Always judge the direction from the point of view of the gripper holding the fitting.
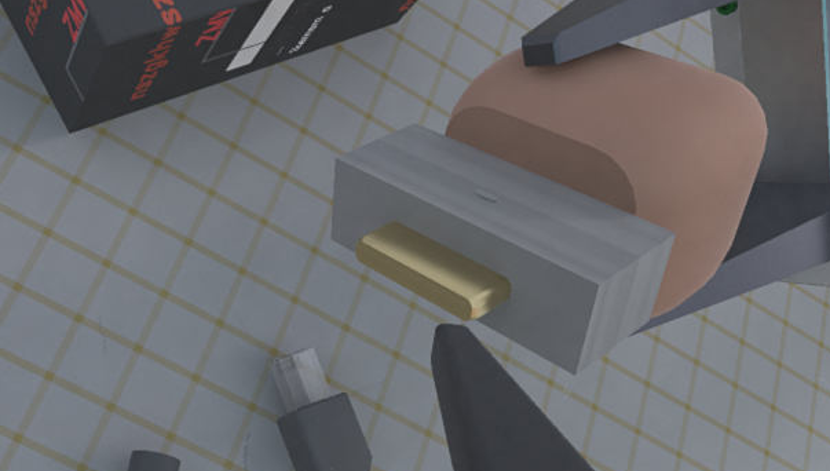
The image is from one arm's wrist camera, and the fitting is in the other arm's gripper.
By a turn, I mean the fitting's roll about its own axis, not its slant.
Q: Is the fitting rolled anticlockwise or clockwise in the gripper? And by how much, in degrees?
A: 22 deg anticlockwise
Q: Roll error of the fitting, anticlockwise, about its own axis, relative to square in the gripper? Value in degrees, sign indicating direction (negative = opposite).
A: 22
